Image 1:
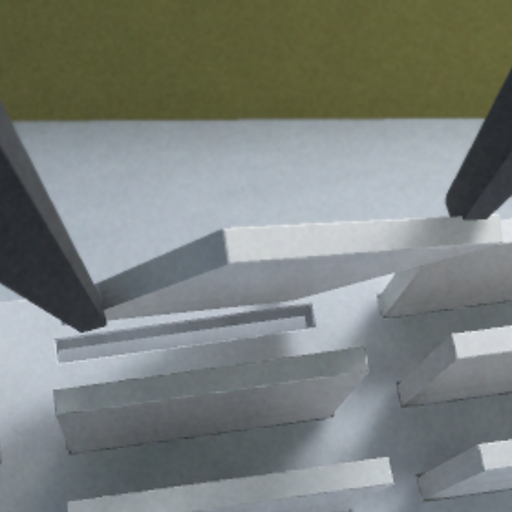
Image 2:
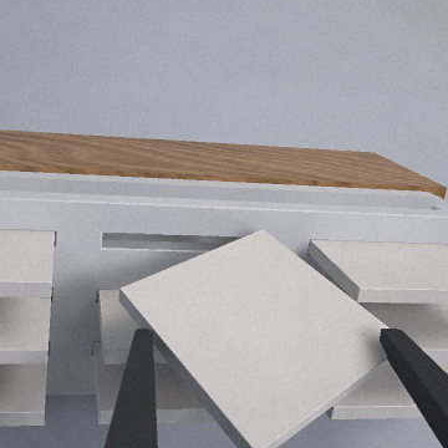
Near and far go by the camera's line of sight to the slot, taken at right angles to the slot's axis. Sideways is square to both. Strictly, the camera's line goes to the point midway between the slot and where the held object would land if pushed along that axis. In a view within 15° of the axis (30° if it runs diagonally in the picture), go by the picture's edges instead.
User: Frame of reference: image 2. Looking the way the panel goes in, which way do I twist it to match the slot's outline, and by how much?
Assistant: Clockwise, 5°
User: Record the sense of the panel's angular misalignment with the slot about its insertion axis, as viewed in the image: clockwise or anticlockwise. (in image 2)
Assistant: anticlockwise
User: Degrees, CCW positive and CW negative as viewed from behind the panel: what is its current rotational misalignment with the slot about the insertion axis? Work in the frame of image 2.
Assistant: 5°
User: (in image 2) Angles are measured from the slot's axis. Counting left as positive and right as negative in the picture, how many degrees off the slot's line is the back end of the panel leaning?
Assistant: -17°
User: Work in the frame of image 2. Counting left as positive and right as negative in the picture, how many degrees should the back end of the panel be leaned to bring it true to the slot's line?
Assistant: 17°
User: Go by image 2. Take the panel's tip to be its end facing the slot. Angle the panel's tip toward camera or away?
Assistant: away
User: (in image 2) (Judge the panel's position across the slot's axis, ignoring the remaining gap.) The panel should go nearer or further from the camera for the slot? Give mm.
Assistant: Further, 1 mm.
